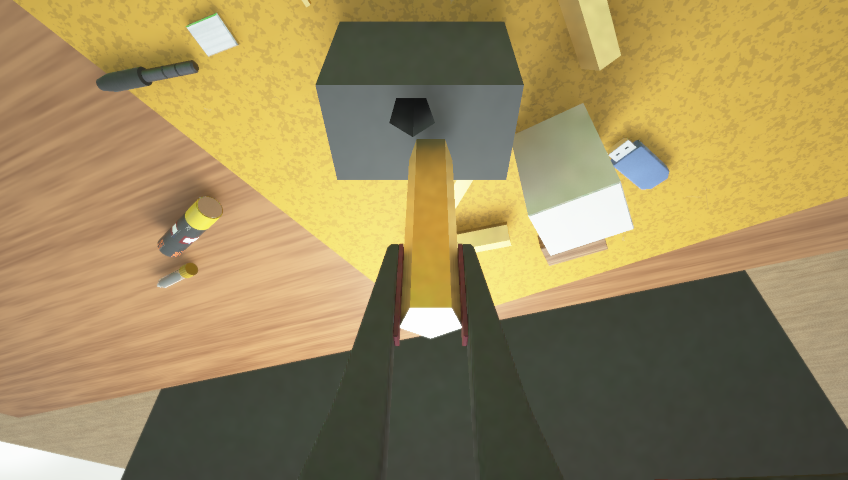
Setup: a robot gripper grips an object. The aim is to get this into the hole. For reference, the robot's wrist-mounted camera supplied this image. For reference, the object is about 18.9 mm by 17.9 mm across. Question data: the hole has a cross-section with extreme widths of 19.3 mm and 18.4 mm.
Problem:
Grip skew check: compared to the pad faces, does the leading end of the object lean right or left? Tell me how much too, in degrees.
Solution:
0°
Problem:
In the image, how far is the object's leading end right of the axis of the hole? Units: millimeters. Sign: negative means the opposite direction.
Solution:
8
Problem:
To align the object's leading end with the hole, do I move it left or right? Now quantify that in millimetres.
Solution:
Left, 8 mm
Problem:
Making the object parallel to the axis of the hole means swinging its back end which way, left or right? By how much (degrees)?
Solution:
0°
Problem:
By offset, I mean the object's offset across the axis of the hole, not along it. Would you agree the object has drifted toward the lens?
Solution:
No
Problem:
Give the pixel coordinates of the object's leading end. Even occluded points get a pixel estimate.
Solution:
(430, 154)
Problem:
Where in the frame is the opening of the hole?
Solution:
(411, 116)
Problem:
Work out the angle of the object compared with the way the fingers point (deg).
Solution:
0°
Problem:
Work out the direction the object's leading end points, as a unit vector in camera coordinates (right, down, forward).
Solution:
[0.00, -0.76, 0.65]
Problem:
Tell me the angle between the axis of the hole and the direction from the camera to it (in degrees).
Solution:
32°
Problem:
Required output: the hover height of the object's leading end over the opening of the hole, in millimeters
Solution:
8 mm
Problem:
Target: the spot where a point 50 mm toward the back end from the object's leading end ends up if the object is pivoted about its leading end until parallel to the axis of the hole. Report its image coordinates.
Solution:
(430, 243)
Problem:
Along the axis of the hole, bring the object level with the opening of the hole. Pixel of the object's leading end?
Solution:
(430, 144)
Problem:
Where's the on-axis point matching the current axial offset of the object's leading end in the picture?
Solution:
(411, 126)
